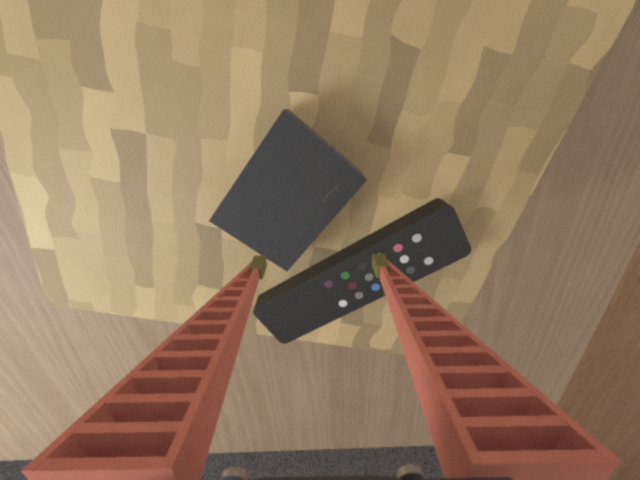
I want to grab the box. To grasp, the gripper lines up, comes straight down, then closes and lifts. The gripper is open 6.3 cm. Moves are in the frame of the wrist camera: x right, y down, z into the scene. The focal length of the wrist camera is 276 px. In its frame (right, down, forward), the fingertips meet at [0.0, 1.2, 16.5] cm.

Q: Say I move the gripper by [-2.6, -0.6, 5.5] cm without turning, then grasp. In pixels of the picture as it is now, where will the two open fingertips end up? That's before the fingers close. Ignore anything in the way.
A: [247, 248] and [326, 247]

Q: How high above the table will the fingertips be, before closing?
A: 1.7 cm

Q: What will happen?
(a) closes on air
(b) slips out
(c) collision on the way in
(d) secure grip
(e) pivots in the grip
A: b

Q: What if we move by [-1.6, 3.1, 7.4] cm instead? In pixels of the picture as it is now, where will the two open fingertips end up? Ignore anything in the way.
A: [264, 289] and [337, 288]

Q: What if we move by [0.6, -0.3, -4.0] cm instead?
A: [261, 261] and [400, 259]

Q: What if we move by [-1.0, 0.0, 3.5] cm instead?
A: [261, 257] and [348, 256]

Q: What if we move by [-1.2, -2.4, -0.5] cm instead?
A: [244, 219] and [353, 218]

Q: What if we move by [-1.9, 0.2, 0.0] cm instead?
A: [234, 265] and [339, 263]

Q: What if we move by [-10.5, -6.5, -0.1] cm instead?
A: [88, 150] and [195, 149]

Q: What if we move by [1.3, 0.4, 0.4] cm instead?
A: [289, 266] and [392, 265]
